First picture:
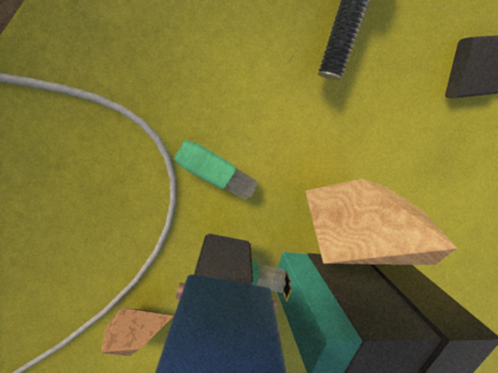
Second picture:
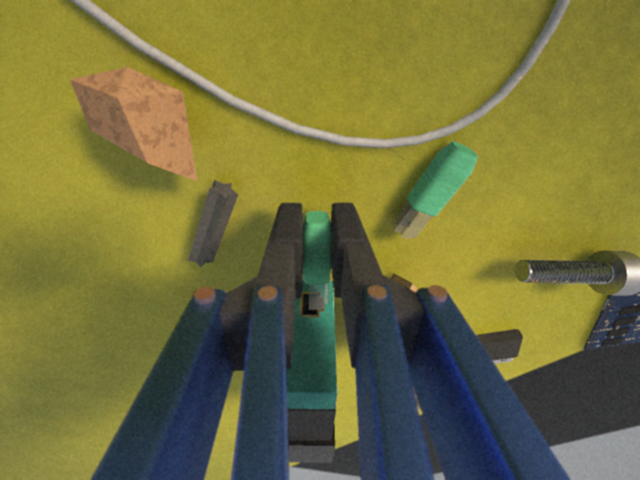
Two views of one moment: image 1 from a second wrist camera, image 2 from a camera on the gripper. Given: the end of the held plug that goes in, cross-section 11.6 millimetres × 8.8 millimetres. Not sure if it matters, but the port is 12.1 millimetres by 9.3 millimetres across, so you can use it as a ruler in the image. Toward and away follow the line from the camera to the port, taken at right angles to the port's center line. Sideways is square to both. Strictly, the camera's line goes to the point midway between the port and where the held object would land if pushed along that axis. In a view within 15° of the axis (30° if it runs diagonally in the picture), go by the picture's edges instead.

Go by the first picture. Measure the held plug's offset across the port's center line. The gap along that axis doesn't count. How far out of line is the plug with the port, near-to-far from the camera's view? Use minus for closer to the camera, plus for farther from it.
-1.8 mm
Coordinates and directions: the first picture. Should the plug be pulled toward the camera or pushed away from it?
pushed
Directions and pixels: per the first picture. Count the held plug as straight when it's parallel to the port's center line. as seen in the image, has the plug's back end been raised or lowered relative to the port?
it's been raised.
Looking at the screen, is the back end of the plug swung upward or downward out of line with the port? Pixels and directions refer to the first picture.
upward
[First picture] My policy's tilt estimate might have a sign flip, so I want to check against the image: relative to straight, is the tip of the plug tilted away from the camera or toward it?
The tip is tilted toward the camera.
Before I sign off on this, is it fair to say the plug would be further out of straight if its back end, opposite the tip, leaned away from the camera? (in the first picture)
Yes
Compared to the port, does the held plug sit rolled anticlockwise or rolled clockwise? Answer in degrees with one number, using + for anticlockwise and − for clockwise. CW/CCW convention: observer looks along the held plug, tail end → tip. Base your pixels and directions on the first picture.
1.7
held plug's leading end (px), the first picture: (282, 280)
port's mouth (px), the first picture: (285, 285)
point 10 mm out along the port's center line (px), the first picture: (268, 284)
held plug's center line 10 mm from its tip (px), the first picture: (264, 277)
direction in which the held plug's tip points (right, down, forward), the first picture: [0.97, 0.21, 0.10]
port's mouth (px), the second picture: (309, 304)
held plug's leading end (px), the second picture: (316, 300)
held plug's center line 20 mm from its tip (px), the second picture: (316, 266)
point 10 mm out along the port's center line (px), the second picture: (309, 290)
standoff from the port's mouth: 0.25 cm
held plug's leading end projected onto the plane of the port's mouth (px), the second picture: (316, 303)
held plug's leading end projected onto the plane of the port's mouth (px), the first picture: (286, 280)
